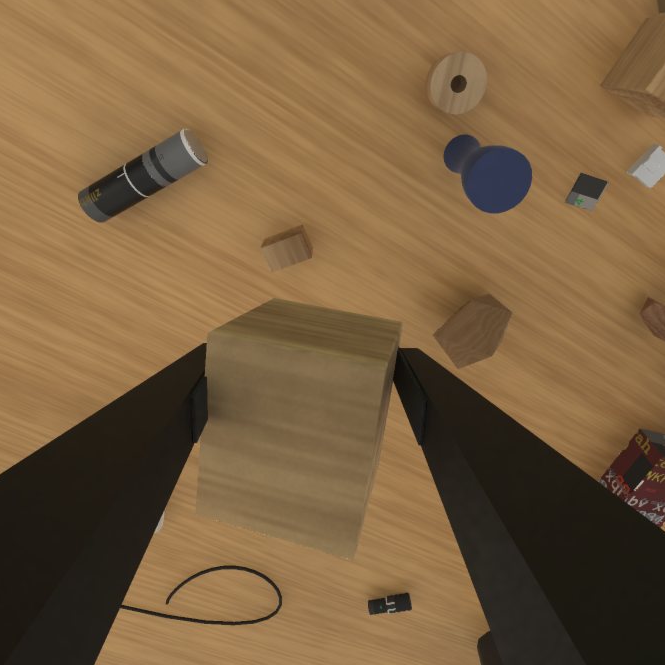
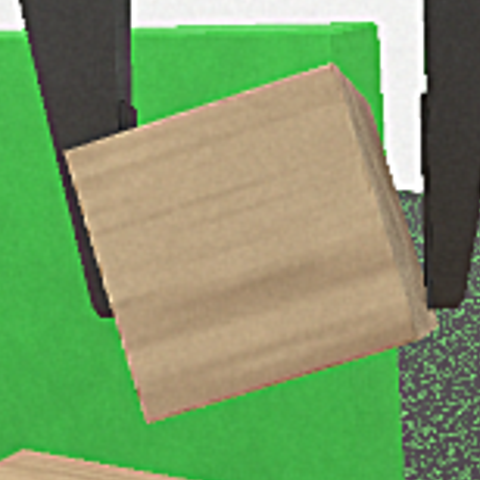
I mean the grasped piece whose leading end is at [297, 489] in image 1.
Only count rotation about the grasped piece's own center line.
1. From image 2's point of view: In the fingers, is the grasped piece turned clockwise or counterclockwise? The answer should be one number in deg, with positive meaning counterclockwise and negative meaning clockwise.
15.8

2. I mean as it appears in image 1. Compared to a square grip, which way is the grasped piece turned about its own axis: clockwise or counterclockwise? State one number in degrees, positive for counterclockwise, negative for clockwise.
-15.8

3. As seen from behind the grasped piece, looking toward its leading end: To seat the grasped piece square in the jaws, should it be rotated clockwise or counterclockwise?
counterclockwise

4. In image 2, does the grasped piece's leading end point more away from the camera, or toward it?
toward

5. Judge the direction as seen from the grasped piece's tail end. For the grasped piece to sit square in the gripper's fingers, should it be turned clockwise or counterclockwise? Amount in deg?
15.8° counterclockwise
